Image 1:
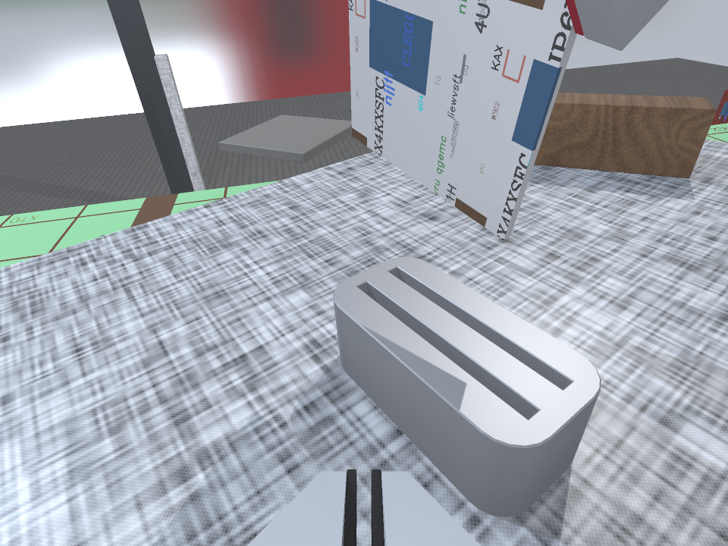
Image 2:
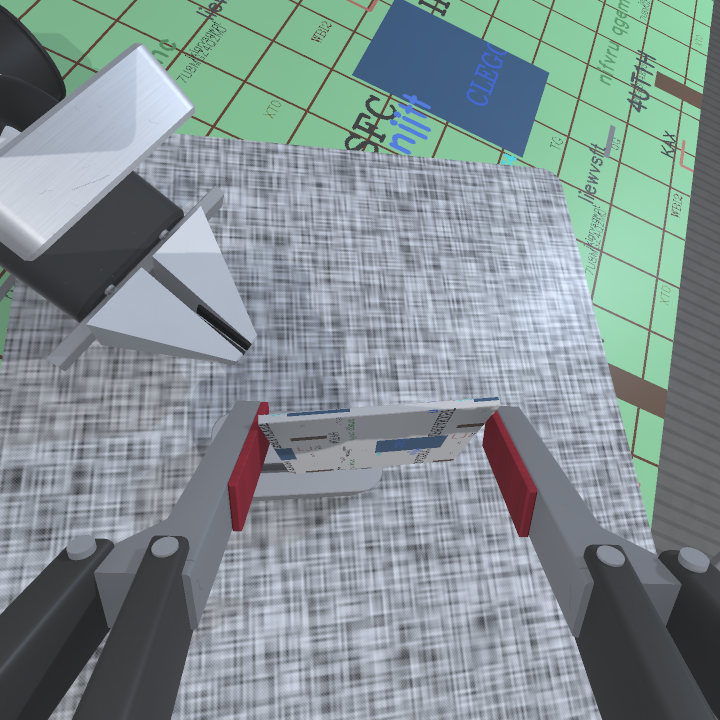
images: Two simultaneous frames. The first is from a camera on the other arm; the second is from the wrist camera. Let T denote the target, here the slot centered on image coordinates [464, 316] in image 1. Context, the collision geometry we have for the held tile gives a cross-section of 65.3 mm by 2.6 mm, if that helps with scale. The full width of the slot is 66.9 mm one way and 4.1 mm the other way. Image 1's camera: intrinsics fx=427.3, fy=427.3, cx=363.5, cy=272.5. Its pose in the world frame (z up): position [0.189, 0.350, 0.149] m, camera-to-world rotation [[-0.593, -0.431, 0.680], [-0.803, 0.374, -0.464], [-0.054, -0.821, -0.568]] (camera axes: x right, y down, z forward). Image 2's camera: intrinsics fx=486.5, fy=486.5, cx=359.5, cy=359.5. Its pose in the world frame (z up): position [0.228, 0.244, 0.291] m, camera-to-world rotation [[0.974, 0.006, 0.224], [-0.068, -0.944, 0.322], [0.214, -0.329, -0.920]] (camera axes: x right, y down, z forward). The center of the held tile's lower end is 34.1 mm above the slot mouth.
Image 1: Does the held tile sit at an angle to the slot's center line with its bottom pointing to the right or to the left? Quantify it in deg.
5.0° left

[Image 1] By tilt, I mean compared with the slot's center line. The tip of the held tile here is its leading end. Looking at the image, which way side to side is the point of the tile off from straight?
Left

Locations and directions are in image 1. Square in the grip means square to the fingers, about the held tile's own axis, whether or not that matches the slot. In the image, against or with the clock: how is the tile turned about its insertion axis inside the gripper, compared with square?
against the clock

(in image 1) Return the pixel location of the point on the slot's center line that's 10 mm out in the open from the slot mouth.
(467, 289)

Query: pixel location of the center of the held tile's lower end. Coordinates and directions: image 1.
(420, 180)

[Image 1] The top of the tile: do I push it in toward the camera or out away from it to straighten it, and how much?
Out away from the camera, 11.4 degrees

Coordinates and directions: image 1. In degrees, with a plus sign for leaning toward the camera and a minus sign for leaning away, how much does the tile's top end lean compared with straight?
+11.4°

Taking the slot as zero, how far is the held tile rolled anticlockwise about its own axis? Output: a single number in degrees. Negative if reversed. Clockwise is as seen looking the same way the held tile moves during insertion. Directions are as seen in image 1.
0.4

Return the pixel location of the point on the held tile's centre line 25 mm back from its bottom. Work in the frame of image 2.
(374, 449)

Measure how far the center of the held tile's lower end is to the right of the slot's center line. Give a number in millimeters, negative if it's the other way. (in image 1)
-15.3

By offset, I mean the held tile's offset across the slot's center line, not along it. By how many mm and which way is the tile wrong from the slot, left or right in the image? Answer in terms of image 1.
15.3 mm left

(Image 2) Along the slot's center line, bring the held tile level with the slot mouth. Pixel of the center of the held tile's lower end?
(354, 473)

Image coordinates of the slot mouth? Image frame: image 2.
(300, 466)

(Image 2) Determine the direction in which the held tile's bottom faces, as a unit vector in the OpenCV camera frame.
[-0.01, 0.40, 0.92]

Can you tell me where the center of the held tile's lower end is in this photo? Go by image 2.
(371, 464)

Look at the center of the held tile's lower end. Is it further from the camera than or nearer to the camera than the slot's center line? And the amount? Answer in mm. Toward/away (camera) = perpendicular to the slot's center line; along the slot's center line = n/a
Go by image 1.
20.5 mm further

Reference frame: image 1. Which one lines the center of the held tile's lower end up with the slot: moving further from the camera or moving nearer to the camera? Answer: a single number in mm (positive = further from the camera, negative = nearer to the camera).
-20.5

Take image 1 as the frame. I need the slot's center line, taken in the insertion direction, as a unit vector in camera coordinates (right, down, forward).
[0.05, 0.82, 0.57]

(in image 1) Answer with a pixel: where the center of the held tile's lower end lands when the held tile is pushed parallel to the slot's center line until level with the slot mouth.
(418, 274)

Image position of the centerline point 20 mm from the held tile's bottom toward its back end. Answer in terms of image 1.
(427, 115)

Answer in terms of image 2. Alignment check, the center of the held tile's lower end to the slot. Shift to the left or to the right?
left

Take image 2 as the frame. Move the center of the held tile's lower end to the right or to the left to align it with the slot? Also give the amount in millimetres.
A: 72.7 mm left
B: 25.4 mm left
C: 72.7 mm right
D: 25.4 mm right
B

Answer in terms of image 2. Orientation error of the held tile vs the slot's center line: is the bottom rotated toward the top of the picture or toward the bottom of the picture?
down
